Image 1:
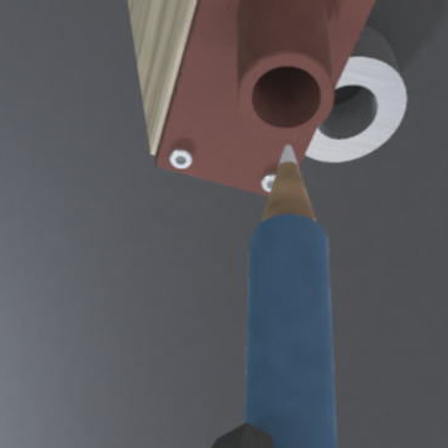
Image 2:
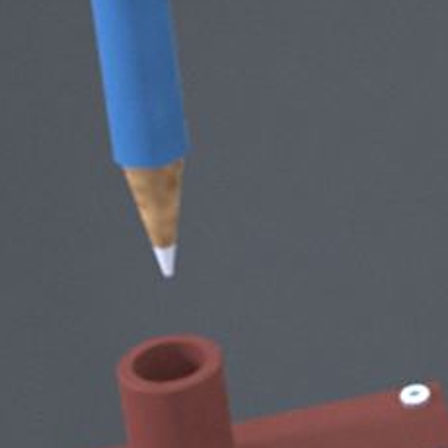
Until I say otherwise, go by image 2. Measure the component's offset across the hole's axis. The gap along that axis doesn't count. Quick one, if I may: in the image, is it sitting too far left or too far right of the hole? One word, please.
right
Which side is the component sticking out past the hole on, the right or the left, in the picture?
right
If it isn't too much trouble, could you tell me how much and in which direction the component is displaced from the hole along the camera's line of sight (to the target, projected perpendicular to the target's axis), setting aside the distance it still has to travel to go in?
1.4 mm away from the camera
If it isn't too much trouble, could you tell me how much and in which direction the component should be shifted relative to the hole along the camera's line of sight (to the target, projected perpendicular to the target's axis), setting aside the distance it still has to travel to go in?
1.4 mm toward the camera
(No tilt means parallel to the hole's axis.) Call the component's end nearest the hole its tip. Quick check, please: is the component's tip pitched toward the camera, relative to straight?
Yes
